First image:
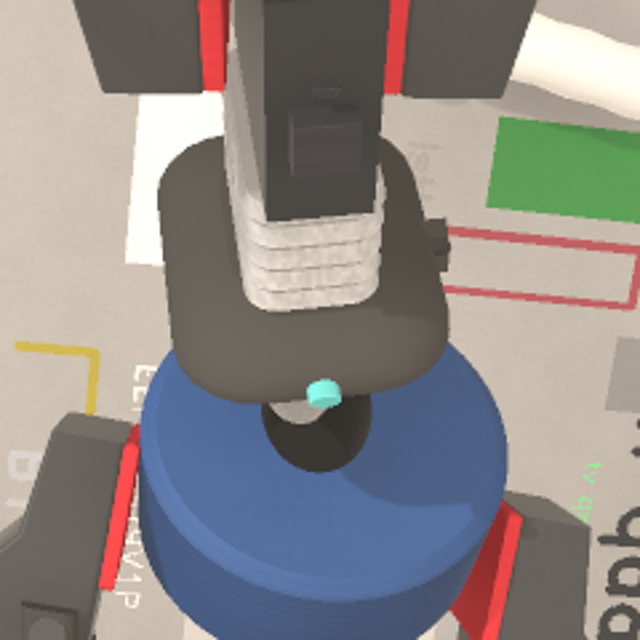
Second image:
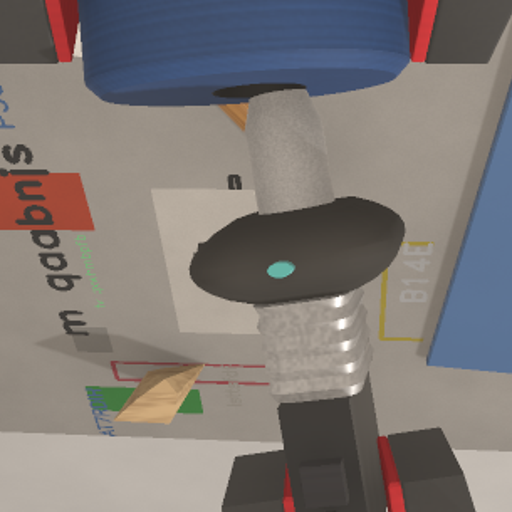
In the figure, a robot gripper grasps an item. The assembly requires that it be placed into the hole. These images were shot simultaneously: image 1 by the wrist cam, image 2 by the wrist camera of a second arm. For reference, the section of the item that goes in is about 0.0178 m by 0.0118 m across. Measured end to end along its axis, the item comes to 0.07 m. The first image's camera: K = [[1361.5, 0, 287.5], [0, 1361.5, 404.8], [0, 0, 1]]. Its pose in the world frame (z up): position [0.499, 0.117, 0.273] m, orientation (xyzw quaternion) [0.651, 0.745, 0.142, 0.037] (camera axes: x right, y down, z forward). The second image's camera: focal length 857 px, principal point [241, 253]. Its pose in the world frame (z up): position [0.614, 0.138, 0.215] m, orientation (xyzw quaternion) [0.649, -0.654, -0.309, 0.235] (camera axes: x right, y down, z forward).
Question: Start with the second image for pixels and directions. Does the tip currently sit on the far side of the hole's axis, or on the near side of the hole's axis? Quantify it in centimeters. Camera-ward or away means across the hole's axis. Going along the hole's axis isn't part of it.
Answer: 0.29 cm to the far side
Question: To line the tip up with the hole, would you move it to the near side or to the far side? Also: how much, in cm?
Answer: 0.29 cm to the near side
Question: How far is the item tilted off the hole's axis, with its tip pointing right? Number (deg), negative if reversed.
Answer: -5.7
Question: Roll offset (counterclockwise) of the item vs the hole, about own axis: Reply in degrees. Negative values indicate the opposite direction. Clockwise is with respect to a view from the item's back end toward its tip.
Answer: 8.4
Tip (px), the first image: [296, 382]
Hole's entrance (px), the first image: [316, 405]
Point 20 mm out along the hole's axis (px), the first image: [337, 305]
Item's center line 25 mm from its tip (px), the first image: [298, 249]
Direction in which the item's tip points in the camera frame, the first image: [0.00, 0.58, 0.81]
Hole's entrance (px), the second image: [259, 91]
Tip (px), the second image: [278, 95]
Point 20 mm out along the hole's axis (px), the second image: [268, 223]
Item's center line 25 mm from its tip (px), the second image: [304, 254]
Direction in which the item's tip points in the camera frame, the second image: [-0.17, -0.98, -0.08]
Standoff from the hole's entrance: 0.05 cm
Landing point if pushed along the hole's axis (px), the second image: [277, 91]
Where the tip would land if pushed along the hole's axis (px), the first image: [295, 384]
